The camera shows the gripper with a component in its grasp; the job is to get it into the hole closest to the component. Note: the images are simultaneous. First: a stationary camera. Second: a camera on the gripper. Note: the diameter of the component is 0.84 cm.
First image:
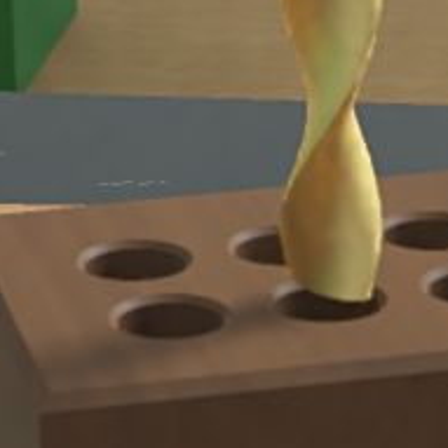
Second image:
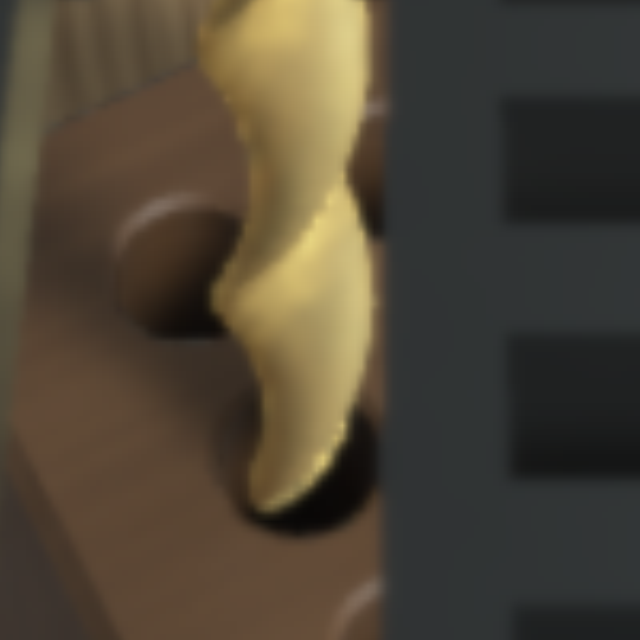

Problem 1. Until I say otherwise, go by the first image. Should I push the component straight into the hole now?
Yes. It's lined up and straight, so push it straight in.
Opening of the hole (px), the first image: x=327, y=299
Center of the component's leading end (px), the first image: x=330, y=286
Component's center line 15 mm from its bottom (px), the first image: x=330, y=114
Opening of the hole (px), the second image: x=300, y=453
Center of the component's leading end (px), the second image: x=299, y=446
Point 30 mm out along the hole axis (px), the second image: x=284, y=124
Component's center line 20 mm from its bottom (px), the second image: x=289, y=233
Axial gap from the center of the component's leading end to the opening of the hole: 1.2 mm
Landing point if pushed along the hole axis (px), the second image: x=299, y=458
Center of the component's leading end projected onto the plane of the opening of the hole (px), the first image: x=330, y=300
